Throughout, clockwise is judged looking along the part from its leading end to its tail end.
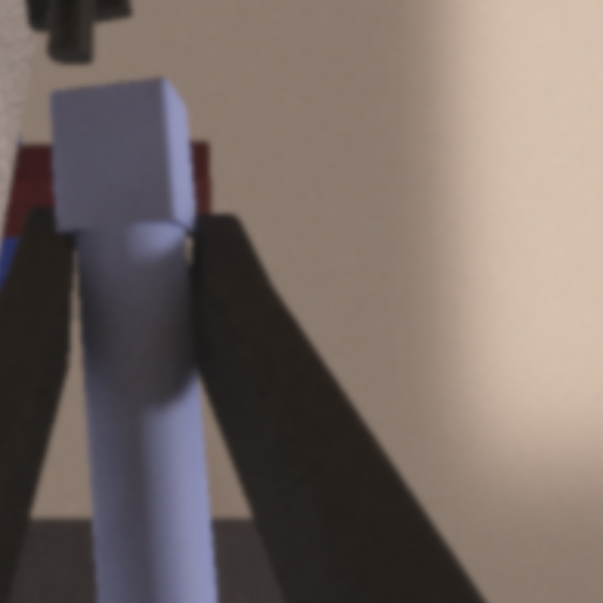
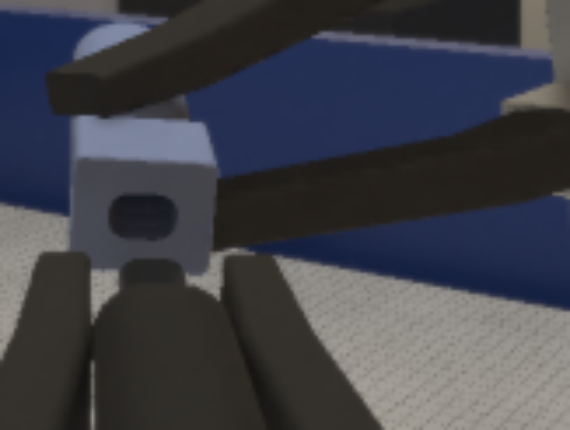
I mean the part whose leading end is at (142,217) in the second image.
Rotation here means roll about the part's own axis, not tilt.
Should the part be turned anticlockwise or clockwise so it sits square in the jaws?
Anticlockwise
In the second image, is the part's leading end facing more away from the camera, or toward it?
Toward
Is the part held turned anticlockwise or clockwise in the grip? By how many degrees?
14.2° clockwise
